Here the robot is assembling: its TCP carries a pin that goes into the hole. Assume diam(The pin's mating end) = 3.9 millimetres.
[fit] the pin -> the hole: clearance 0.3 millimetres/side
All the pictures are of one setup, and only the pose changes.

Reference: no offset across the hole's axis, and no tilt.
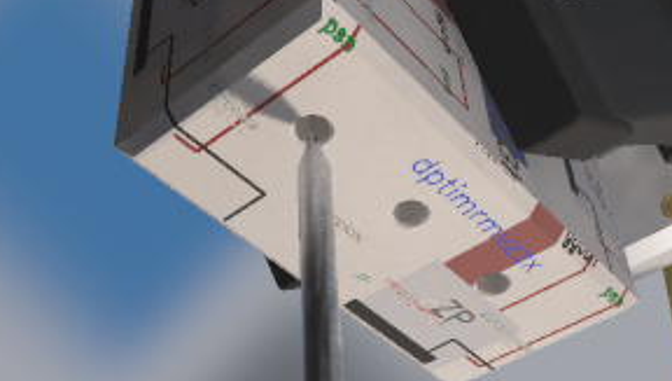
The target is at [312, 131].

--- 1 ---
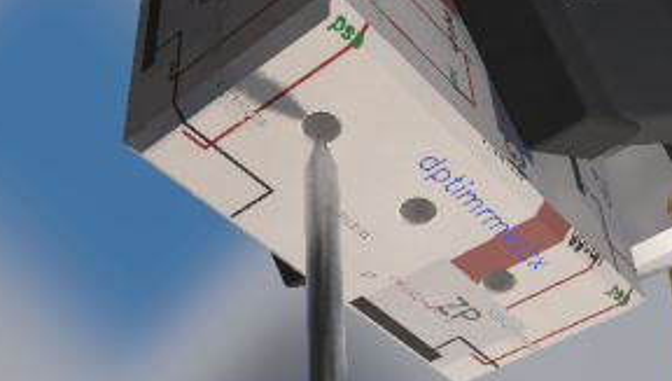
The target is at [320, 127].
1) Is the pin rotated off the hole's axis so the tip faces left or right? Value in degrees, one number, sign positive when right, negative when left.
+1
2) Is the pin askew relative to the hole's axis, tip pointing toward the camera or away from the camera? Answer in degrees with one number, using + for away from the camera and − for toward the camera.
0
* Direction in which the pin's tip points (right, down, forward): [0.02, -0.78, 0.63]
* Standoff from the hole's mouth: 1.3 mm

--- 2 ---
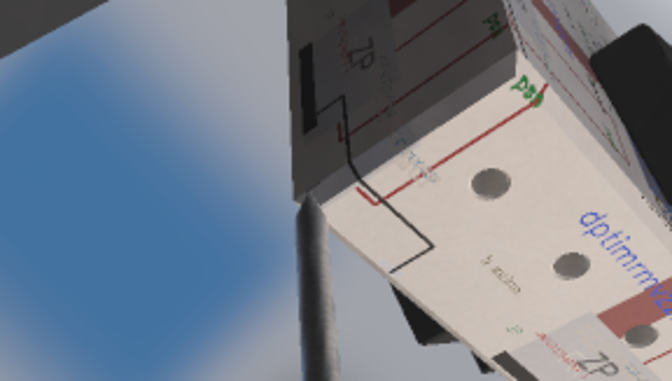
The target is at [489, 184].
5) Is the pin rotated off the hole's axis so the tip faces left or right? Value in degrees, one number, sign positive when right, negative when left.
-2
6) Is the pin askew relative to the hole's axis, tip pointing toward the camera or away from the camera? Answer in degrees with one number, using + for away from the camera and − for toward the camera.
+7
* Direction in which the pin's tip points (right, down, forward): [0.00, -0.63, 0.77]
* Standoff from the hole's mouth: 0.2 mm

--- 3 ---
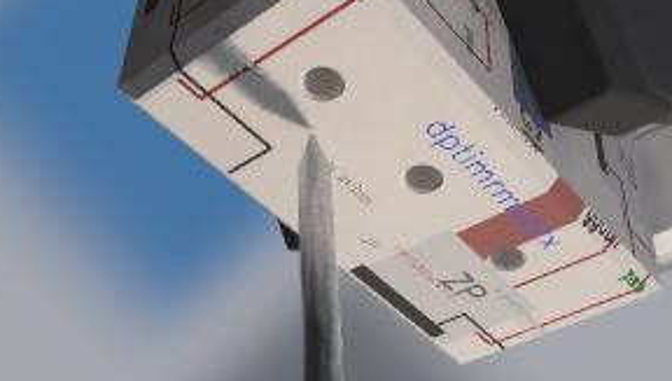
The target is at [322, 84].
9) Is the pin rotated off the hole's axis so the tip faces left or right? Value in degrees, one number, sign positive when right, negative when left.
-5
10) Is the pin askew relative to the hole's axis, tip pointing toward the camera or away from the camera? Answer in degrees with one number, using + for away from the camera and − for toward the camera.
+2
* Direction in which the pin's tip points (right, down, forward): [0.00, -0.78, 0.63]
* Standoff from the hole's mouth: 0.7 mm

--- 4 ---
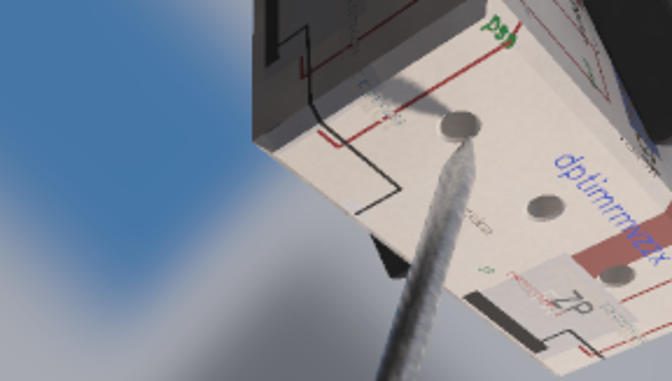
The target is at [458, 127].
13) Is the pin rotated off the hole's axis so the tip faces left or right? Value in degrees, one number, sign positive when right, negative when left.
+18
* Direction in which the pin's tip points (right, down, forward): [0.32, -0.76, 0.56]
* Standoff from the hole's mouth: 1.8 mm

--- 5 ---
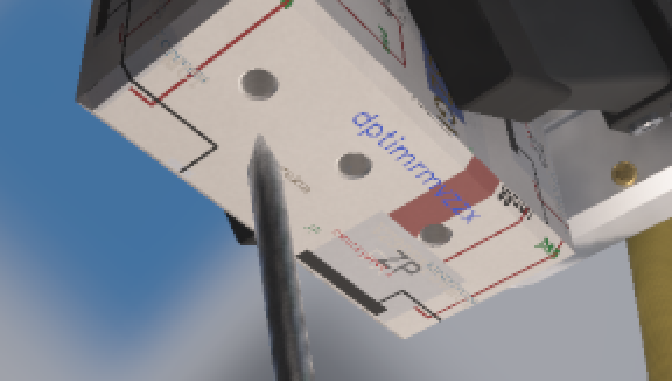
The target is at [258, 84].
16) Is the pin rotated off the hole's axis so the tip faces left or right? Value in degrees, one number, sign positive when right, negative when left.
-6
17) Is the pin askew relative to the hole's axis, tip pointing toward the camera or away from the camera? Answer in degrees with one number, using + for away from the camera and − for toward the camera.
0
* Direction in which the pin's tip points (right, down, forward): [-0.10, -0.78, 0.62]
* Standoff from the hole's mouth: 12.5 mm
